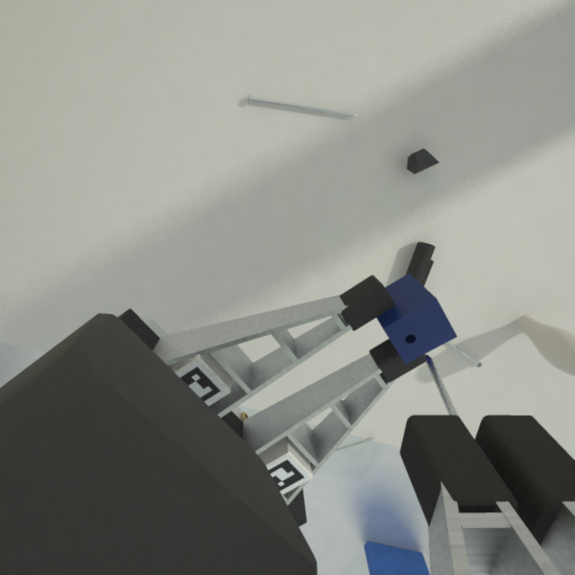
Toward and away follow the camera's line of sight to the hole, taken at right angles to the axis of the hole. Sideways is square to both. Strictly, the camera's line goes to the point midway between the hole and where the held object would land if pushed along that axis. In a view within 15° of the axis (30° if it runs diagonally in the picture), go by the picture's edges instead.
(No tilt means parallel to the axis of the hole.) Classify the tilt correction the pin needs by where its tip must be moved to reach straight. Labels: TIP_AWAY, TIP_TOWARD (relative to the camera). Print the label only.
TIP_TOWARD
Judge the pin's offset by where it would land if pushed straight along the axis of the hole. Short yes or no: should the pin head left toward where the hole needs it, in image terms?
Yes
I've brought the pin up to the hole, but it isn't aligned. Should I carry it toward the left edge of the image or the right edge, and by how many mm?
The left edge, 1 mm
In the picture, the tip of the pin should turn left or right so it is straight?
left
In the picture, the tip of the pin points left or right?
right
